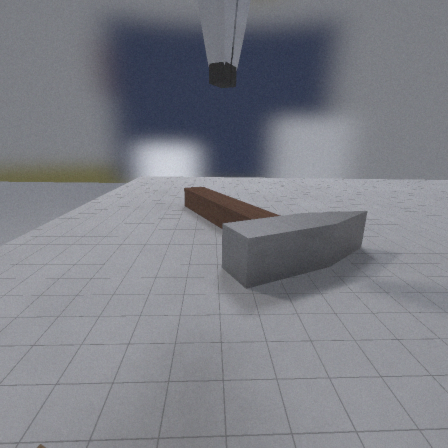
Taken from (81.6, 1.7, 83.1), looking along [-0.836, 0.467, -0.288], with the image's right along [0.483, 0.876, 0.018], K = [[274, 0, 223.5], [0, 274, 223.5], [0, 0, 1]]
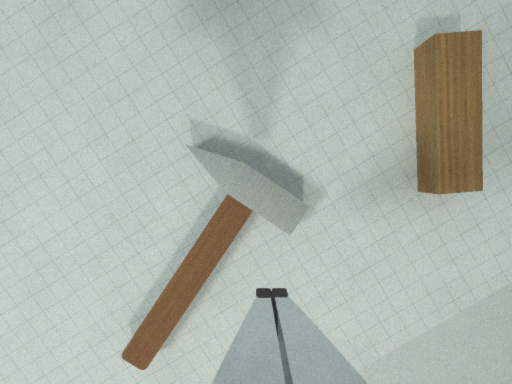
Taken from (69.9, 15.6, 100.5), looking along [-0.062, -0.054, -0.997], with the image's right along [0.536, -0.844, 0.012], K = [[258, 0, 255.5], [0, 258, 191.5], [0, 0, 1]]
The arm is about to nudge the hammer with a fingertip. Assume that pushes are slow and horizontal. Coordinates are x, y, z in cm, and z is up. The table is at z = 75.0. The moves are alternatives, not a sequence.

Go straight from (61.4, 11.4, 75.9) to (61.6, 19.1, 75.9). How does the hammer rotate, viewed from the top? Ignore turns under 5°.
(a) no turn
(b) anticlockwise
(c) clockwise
c

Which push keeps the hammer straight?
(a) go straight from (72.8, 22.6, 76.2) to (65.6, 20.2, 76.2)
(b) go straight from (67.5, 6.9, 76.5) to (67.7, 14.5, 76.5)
(b)

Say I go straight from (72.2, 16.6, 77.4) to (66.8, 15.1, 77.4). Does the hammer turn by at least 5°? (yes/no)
yes

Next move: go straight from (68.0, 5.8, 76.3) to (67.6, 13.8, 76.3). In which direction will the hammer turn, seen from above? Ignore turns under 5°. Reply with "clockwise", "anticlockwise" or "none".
none

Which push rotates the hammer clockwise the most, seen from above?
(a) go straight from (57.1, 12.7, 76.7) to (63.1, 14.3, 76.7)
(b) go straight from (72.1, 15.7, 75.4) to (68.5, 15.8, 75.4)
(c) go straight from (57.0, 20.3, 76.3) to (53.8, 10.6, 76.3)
(a)

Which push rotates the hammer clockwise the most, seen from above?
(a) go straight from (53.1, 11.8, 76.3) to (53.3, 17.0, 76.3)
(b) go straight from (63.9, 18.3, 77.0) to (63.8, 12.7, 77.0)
(a)
